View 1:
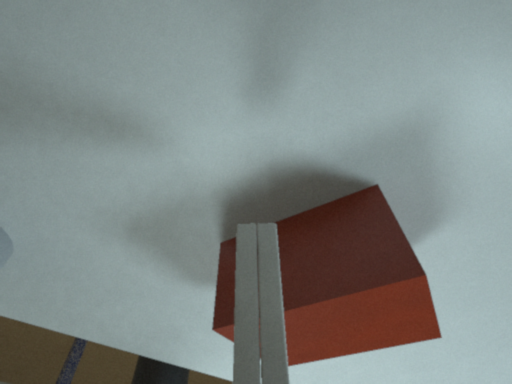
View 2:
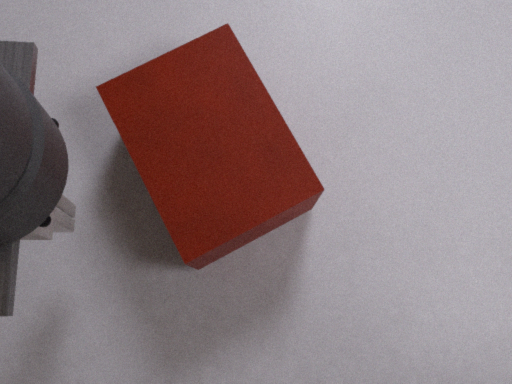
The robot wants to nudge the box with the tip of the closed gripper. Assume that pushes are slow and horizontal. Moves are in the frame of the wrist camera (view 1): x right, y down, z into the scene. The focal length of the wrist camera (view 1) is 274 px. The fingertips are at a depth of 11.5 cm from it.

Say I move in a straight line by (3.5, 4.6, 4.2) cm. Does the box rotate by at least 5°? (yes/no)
no

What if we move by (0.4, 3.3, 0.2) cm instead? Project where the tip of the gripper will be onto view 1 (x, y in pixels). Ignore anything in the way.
(265, 308)
